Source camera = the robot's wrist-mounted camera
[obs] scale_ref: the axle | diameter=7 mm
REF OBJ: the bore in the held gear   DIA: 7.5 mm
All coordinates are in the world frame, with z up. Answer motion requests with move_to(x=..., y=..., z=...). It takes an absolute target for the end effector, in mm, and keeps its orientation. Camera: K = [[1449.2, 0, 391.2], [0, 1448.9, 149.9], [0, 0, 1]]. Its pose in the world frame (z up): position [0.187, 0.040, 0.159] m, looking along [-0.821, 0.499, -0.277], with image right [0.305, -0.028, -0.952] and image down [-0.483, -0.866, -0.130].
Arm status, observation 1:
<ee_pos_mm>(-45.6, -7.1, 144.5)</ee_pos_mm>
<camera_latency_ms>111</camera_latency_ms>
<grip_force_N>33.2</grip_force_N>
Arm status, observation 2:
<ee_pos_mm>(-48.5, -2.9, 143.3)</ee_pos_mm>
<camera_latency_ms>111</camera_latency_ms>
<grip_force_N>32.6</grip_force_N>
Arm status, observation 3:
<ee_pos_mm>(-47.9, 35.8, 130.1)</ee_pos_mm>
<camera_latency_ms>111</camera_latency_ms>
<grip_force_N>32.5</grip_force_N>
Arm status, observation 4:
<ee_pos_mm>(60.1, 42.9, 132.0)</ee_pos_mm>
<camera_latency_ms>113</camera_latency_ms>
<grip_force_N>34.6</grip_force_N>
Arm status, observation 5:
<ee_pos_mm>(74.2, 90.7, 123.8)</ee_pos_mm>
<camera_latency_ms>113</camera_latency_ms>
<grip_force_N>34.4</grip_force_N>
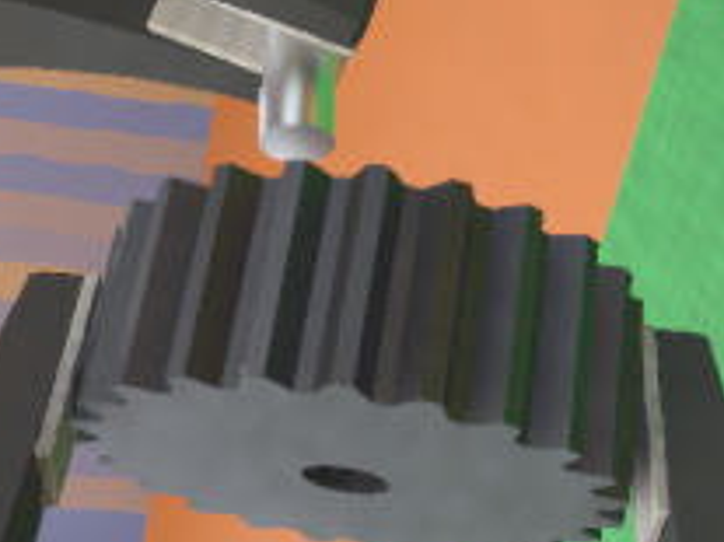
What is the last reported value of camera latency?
113 ms
